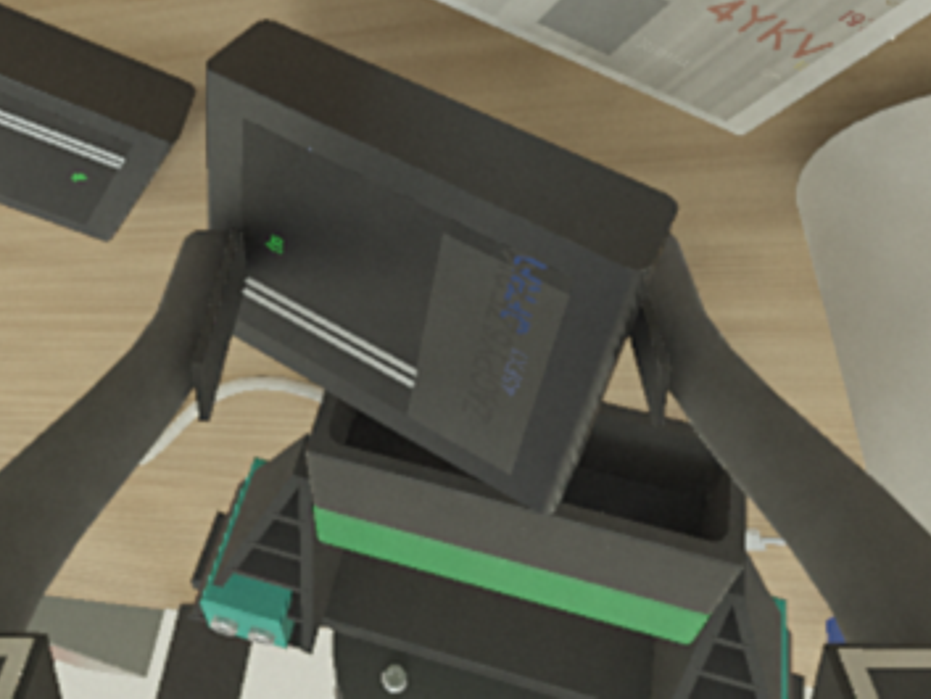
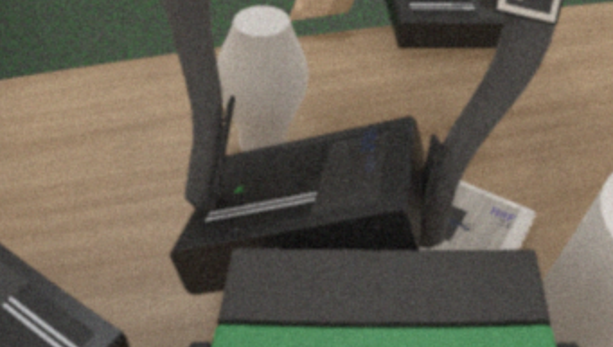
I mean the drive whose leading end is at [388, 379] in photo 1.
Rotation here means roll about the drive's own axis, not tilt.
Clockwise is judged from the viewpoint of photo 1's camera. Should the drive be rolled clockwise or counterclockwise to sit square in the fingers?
Counterclockwise
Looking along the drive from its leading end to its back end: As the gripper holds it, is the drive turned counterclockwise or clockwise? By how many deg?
Counterclockwise, 28.5°
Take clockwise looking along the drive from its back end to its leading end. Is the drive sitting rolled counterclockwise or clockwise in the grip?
Clockwise
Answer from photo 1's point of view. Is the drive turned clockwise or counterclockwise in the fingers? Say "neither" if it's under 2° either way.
Clockwise
